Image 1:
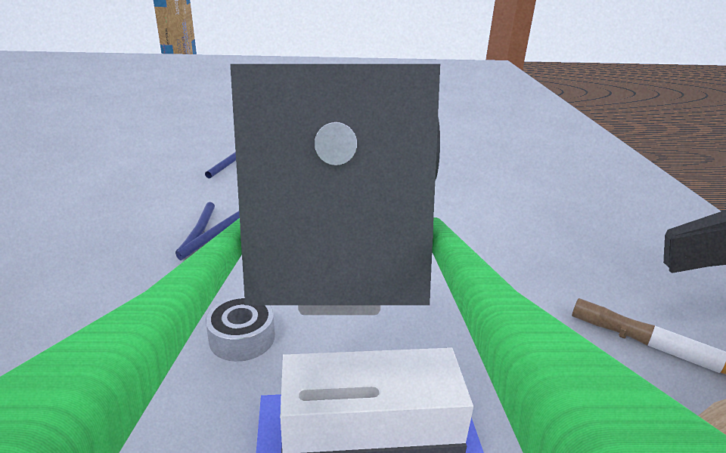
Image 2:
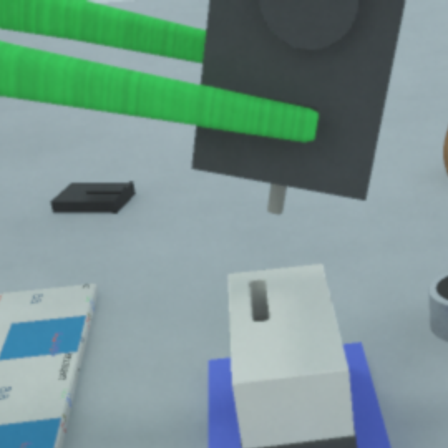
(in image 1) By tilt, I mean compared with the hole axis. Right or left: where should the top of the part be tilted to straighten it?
right
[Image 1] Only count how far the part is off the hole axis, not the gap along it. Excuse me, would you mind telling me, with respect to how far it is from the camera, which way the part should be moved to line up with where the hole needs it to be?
Nearer the camera
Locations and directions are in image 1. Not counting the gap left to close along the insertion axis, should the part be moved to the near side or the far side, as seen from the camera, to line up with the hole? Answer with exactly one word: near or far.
near
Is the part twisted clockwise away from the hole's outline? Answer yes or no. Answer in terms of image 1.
Yes
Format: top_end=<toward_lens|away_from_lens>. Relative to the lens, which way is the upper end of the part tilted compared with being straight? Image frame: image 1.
top_end=away_from_lens
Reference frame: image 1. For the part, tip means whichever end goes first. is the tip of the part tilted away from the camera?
no
